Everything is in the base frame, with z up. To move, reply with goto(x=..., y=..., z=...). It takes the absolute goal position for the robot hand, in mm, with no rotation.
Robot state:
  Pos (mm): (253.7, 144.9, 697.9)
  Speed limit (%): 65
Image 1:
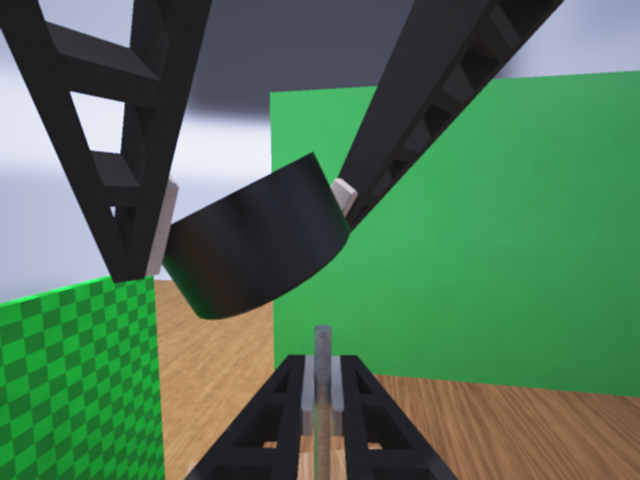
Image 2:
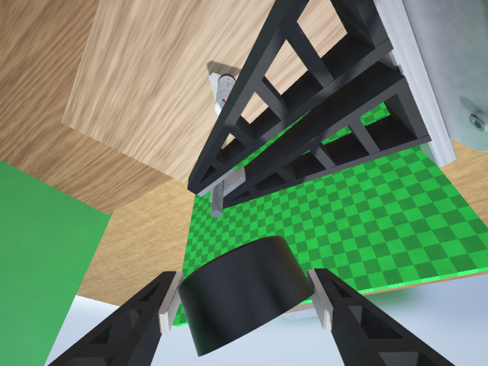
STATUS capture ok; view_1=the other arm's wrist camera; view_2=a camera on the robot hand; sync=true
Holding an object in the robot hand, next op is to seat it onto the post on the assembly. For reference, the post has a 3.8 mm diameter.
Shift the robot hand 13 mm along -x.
goto(x=240.7, y=144.9, z=697.9)
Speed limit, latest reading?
65%
